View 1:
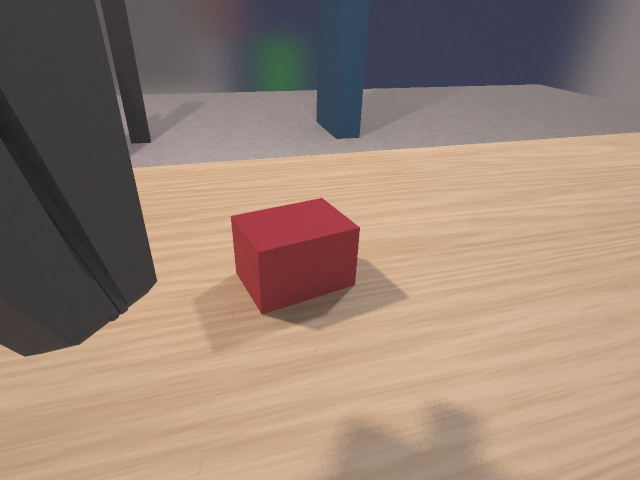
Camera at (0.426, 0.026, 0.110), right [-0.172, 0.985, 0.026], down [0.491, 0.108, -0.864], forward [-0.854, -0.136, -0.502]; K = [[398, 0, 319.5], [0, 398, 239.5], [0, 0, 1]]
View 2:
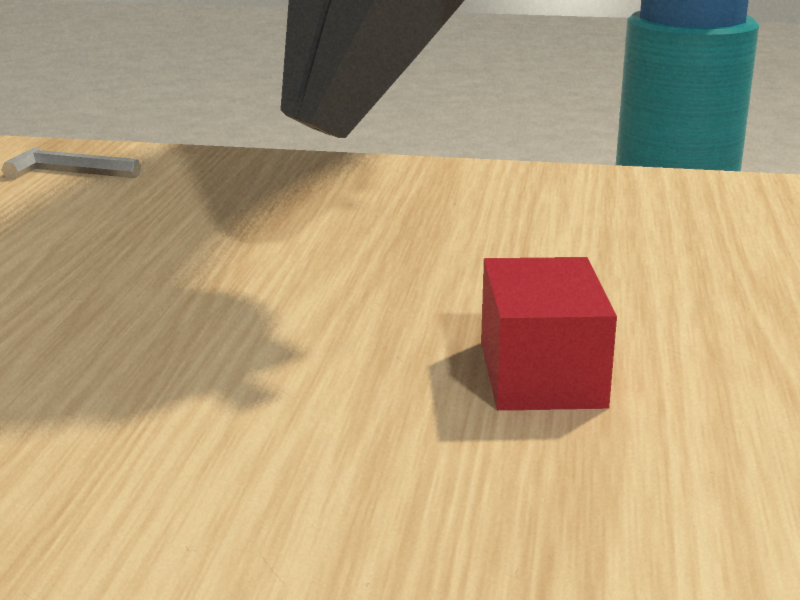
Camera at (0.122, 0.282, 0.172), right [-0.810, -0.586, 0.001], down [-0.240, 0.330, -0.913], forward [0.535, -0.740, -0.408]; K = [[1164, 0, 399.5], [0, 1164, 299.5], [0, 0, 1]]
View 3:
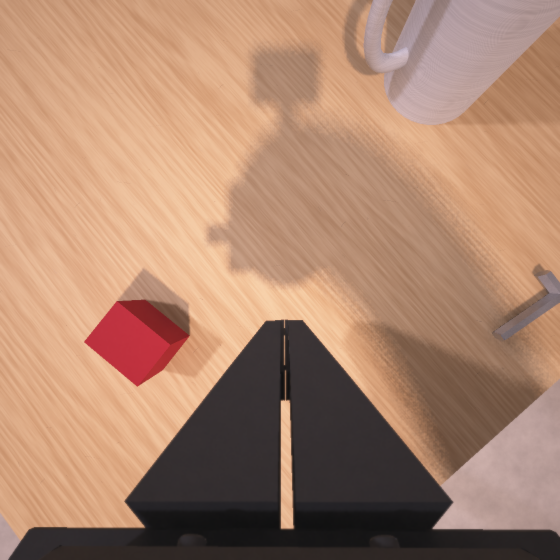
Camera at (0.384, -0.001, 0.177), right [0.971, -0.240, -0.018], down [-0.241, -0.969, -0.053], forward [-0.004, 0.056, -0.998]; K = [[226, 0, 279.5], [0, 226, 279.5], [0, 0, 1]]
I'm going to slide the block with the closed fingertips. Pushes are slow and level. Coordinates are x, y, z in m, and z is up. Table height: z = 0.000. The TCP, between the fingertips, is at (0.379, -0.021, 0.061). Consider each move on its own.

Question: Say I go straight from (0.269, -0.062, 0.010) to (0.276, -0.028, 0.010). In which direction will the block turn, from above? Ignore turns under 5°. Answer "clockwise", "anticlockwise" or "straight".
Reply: anticlockwise

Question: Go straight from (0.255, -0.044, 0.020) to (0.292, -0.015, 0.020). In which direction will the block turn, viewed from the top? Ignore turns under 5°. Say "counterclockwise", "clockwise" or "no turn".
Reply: counterclockwise

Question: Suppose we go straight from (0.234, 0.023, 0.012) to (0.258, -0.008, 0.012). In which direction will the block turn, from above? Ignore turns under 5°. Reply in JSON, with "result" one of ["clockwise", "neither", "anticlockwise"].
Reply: {"result": "anticlockwise"}

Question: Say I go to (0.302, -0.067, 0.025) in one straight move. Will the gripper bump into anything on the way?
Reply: No.

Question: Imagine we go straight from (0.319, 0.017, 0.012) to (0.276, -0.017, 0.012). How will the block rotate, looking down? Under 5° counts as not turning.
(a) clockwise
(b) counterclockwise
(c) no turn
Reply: a

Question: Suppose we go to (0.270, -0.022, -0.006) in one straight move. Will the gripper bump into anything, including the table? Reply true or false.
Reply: true

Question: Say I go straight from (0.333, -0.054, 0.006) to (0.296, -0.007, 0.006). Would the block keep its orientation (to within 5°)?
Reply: No

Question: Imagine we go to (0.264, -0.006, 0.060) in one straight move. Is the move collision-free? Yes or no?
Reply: Yes

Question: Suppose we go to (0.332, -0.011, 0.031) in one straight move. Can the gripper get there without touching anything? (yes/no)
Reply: yes
